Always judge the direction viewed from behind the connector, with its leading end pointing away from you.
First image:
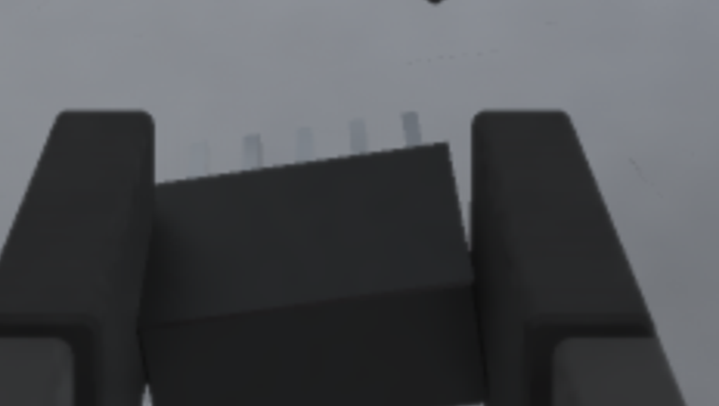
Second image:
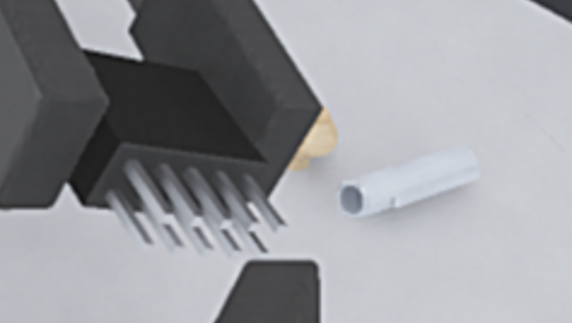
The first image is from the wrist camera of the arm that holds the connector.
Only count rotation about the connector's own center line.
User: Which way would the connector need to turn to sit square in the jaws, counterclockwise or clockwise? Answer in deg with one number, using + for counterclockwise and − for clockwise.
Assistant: -9
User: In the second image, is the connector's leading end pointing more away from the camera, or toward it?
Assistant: Toward
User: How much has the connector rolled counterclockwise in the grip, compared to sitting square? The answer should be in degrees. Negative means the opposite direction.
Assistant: 9
